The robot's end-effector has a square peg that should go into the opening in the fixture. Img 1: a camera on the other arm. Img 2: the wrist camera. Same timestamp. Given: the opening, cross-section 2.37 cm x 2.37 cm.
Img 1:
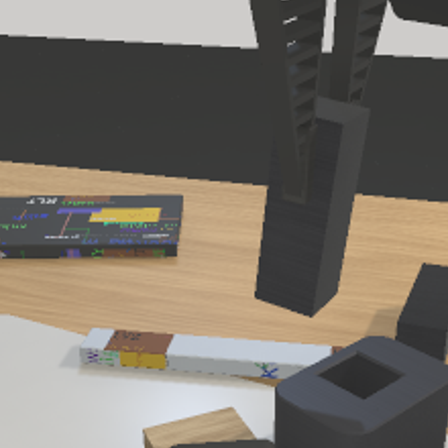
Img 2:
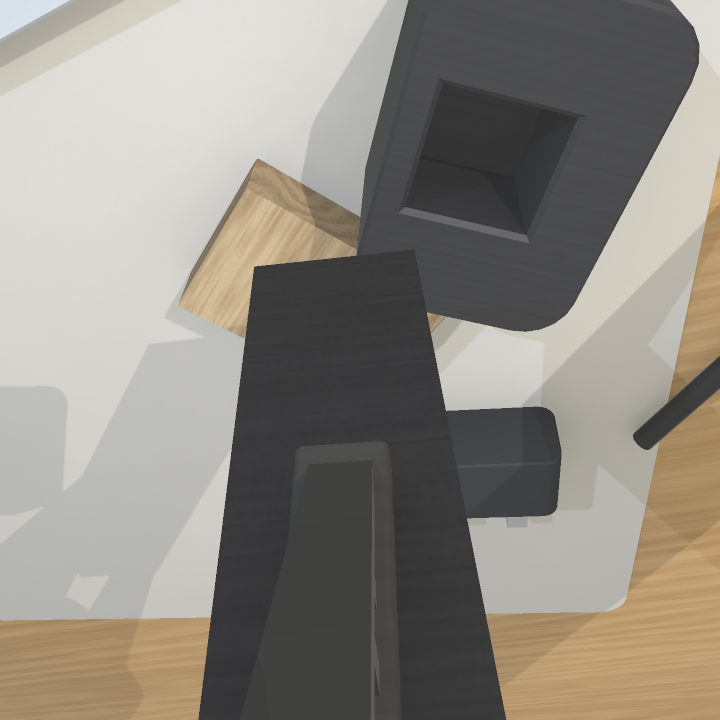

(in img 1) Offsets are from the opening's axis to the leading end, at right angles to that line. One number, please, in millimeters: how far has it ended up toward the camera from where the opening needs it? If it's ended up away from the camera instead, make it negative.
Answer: -1.4 mm
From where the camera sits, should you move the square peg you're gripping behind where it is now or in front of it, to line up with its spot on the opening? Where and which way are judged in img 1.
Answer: In front
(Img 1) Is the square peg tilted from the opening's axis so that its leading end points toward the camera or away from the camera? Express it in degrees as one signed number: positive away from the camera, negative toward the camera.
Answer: +0.6
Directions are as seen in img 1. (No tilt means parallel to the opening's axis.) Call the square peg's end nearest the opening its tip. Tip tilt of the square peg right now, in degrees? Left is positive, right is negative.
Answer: +6.0°
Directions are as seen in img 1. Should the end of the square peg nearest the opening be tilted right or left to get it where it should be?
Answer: right
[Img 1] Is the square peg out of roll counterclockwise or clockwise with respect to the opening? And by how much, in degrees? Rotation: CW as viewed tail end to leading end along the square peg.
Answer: 18.5° counterclockwise
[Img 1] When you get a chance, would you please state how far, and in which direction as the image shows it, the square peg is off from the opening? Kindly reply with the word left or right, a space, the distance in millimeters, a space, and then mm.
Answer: left 25.7 mm
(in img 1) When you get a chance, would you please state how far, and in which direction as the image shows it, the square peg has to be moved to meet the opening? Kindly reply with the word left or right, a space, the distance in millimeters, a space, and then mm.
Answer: right 25.7 mm
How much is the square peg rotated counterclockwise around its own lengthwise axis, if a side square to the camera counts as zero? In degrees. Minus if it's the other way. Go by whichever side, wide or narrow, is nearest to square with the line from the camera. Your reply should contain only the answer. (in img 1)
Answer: -21.7
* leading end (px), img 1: [296, 295]
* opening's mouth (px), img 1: [360, 373]
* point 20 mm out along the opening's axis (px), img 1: [363, 328]
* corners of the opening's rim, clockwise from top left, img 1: [316, 373], [356, 351], [403, 374], [363, 397]
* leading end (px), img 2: [343, 322]
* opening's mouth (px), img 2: [487, 167]
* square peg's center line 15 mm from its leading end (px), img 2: [345, 386]
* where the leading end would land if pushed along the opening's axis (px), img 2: [354, 216]
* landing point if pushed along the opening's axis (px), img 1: [294, 368]
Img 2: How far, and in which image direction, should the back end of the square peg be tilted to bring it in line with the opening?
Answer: 5.7° to the left
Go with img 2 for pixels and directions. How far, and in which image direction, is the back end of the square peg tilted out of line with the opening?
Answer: 5.7° to the right
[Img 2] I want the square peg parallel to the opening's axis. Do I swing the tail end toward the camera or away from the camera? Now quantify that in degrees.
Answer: 1.9° away
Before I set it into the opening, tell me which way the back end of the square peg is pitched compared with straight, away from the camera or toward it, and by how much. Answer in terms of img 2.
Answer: Toward the camera by 1.9°
